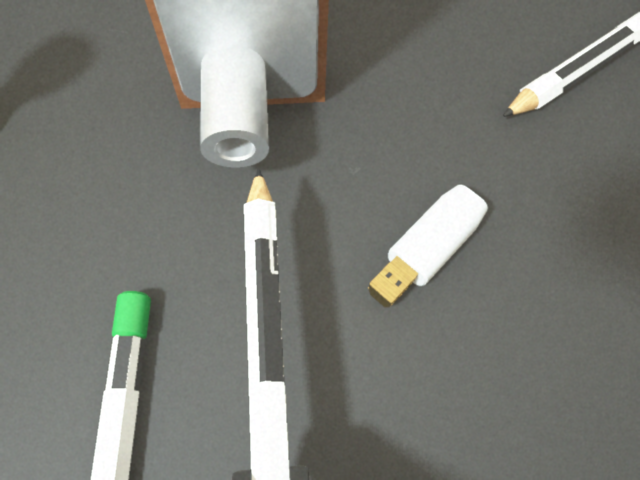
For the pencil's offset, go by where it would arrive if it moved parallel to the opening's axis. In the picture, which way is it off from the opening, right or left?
right

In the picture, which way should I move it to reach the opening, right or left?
left

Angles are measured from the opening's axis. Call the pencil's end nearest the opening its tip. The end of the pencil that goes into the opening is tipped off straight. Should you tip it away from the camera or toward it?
toward

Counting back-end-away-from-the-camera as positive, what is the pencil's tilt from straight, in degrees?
-2 degrees

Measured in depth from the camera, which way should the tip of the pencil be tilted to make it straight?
Toward the camera
